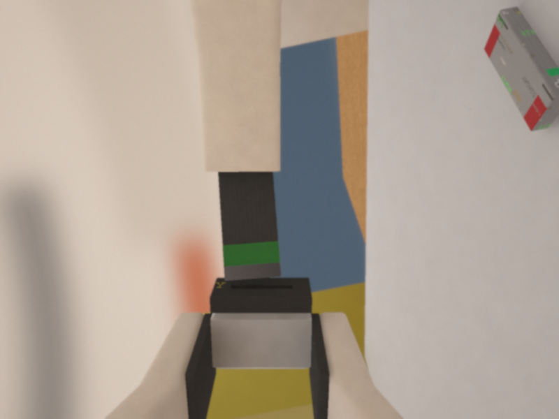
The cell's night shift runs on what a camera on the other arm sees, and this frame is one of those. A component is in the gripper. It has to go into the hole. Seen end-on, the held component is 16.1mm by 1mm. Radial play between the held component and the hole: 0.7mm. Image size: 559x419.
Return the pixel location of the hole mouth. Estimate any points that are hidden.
[261, 286]
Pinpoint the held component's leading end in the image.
[252, 278]
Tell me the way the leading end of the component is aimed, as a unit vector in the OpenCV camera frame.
[0.08, 0.99, -0.10]
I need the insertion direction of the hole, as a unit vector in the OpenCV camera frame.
[0.00, 0.97, 0.26]
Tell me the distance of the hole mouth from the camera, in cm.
11.8 cm
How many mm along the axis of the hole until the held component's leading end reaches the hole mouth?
2.3 mm
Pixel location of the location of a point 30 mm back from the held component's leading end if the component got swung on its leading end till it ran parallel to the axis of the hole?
[250, 174]
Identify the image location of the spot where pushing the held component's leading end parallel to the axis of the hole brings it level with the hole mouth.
[253, 286]
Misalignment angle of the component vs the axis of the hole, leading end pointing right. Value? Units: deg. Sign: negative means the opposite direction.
+3.2
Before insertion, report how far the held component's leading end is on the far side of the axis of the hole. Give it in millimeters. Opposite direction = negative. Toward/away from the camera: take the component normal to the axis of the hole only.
+0.3
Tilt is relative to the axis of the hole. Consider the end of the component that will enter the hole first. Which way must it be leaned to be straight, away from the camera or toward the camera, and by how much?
Away from the camera, 21.2°
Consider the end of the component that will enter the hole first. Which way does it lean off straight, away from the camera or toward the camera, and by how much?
Toward the camera, 21.2°
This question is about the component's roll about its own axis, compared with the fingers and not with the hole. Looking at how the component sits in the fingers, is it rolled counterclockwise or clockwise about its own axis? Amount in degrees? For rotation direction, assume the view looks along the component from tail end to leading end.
Clockwise, 1.8 degrees
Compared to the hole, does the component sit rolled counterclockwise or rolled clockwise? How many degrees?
Clockwise, 2.6 degrees
